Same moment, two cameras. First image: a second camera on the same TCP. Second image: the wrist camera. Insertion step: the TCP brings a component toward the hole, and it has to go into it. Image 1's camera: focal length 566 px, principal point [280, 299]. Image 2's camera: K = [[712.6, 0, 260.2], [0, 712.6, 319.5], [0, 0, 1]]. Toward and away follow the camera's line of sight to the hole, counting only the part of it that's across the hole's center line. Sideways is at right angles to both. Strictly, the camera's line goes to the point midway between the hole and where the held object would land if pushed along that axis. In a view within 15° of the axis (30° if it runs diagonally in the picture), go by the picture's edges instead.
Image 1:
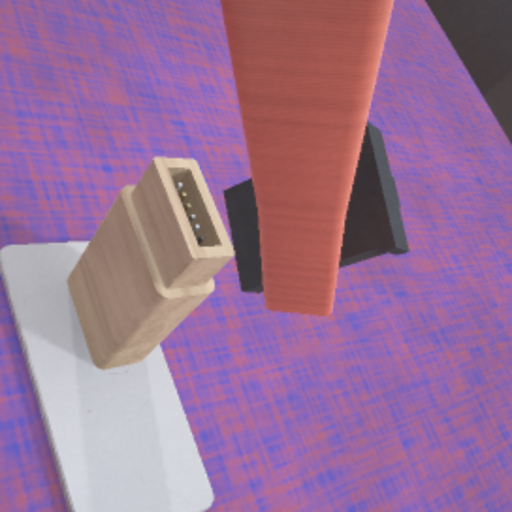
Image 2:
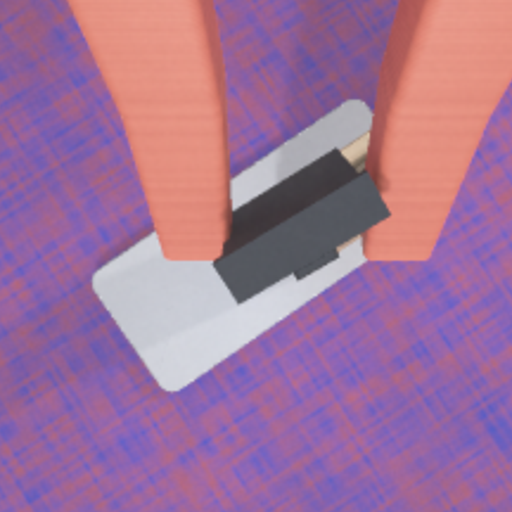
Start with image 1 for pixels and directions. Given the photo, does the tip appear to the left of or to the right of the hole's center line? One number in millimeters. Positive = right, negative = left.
10.6
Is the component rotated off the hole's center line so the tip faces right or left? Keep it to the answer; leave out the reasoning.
Left
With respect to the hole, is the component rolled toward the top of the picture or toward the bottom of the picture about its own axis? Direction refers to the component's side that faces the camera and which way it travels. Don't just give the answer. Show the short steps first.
Across its tip, its midline runs from [231, 193] to [249, 293]
Matched to the hole, that would run from [229, 193] to [250, 293]
So it's rolled about 3° toward the top of the picture
So: Up
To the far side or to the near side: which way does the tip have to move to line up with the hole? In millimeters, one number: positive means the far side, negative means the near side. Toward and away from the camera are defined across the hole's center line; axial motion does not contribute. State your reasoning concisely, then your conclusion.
Image 1: tip at [240, 242], hole at [194, 206]
Image 2: tip at [290, 194], hole at [369, 169]
Let g be the gap along the axis, d the offset away from image 1's camera, and s the offset to the right in image 1
s ≈ 10.6 mm
In image 1 it looks 0.0 mm out along the axis: 0.73 g + 0.68 d - 0.04 s = 0.0
In image 2 it looks -6.8 mm across the axis (right is positive): 0.95 d + 0.32 s = -6.8
Solving: g = 10.6 mm, d = -10.7 mm
So: 10.7
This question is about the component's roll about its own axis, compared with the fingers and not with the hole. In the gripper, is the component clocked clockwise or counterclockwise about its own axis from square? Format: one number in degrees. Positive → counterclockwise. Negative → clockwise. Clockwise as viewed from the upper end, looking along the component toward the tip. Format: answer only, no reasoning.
32
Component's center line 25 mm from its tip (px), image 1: [370, 193]
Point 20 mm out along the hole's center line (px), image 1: [247, 139]
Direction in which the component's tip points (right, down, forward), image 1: [-0.82, 0.25, 0.52]
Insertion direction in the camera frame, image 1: [-0.56, 0.46, 0.69]
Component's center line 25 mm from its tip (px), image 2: [299, 234]
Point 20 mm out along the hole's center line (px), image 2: [397, 133]
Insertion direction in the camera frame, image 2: [-0.04, 0.03, 1.00]
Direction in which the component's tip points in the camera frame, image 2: [0.00, -0.34, 0.94]
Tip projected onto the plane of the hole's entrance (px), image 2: [285, 208]
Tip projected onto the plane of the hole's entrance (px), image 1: [210, 273]
